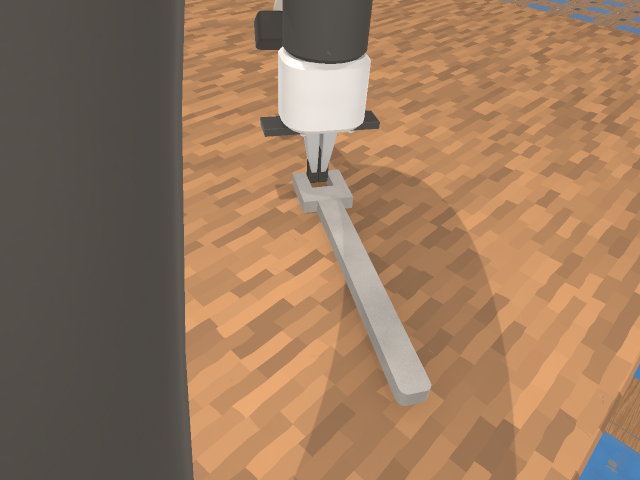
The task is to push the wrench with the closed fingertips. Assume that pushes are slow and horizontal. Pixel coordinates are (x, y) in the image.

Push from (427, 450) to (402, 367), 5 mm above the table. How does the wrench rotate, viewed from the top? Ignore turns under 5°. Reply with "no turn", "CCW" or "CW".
no turn
